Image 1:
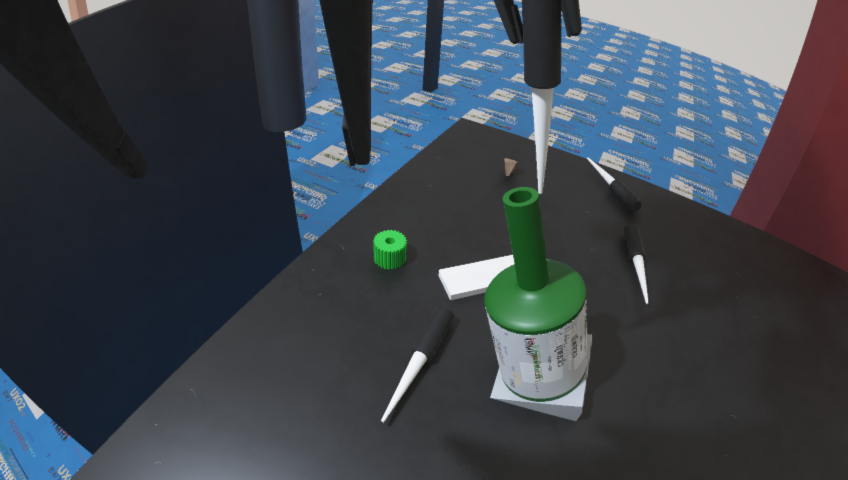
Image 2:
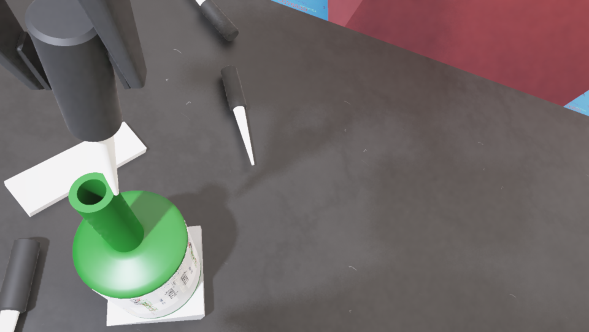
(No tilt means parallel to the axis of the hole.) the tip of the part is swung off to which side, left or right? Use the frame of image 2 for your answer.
left
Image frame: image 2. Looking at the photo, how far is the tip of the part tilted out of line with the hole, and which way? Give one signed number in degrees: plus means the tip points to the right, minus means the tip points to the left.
-9°
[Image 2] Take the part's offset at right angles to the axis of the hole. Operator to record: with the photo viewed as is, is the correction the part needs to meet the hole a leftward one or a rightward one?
Leftward
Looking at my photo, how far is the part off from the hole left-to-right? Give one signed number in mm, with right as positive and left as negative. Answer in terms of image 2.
+10.8 mm
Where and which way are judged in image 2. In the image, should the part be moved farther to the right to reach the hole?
No
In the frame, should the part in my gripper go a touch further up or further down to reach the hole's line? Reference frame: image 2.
up
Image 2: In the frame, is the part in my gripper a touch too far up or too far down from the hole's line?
down
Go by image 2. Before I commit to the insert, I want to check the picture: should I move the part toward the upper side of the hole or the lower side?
Move it toward the upper side in the picture.
